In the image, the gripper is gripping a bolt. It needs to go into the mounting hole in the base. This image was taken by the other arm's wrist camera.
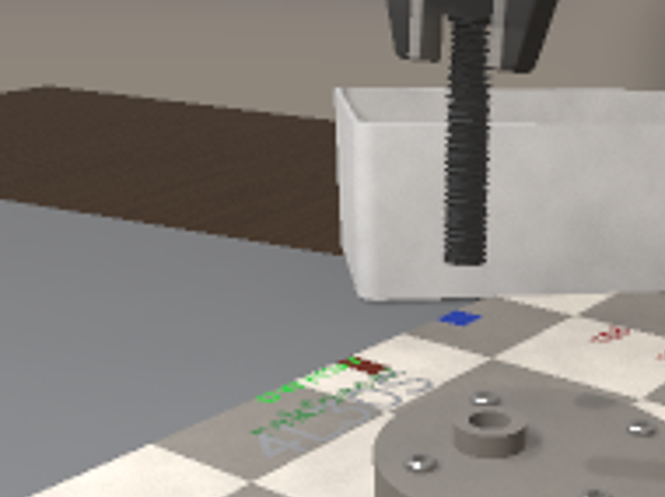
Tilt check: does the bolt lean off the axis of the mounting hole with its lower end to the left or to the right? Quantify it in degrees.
0°
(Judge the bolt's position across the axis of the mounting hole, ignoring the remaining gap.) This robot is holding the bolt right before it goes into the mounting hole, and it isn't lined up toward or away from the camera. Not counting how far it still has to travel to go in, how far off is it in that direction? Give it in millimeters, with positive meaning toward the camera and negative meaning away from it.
+2.8 mm
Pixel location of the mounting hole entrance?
(490, 420)
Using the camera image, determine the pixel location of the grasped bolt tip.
(464, 261)
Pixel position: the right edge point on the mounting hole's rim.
(511, 420)
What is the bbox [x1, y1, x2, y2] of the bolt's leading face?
[443, 257, 486, 266]
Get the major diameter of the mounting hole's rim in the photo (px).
43 px
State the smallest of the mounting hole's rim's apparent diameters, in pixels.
18 px
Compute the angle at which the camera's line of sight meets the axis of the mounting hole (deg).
66°
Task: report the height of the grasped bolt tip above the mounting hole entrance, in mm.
31.9 mm
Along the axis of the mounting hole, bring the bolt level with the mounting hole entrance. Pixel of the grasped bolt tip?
(462, 425)
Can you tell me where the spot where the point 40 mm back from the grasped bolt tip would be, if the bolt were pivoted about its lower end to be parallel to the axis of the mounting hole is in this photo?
(468, 9)
